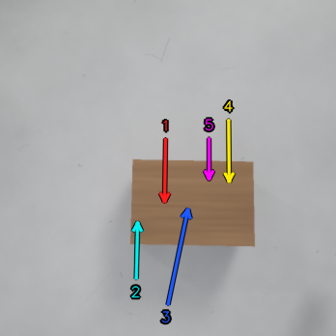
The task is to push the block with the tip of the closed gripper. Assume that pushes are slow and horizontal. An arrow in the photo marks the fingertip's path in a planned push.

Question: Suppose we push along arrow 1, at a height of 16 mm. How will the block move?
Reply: It slides, and turns counterclockwise by about 30° (seen from above).

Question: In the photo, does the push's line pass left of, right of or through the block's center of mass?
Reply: Left of it

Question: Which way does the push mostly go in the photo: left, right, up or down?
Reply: down

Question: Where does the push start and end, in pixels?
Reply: From [165, 139] to [164, 201]
